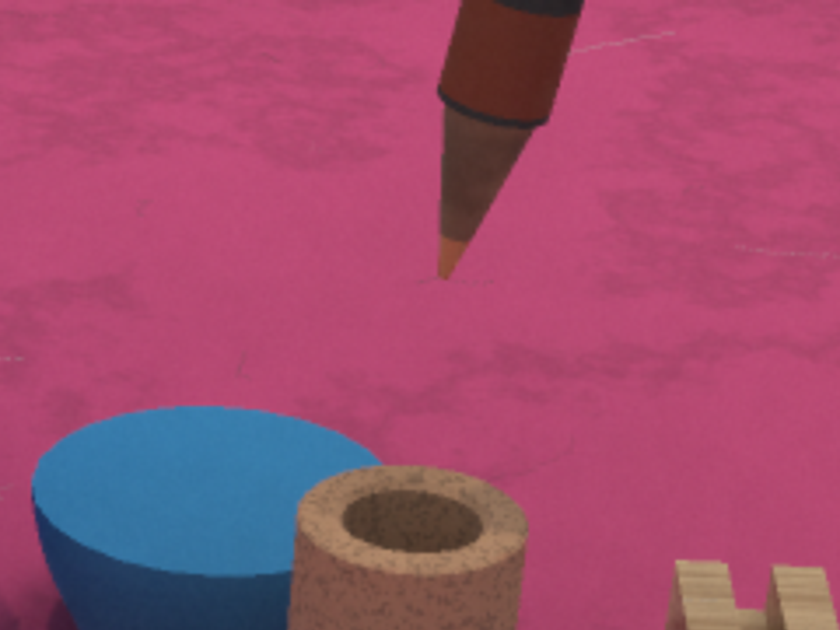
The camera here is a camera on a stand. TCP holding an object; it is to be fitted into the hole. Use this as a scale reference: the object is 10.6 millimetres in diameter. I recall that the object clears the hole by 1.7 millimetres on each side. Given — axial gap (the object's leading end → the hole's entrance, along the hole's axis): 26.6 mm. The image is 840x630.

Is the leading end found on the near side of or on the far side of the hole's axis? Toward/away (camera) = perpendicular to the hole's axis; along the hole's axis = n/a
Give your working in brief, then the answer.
Leading end at [443, 277], hole at [412, 515]
Gap along the axis ≈ 26.6 mm
Pushed straight in, it lands at [417, 530]
Its miss has a component of 14.2 px to the near side
Scale that way ≈ 4.69 px/mm
Offset = 14.2 / 4.69 = 3.0 mm
Final answer: Near side
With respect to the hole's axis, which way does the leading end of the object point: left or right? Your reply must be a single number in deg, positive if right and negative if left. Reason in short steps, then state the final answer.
Leading end at [443, 277]
20 mm back along its center line: [502, 72]
If it were straight, that would be at [464, 68]
The difference has a component of 38.0 px right
At about 11.12 px/mm, that's 38.0 / 11.12 = 3.4 mm
Its back end leans asin(3.4 / 20) = 10° that way, so its leading end points left
Final answer: -10
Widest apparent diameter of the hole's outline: 141 px
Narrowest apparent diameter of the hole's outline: 65 px
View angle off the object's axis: 68°
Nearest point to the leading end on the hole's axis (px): [437, 263]
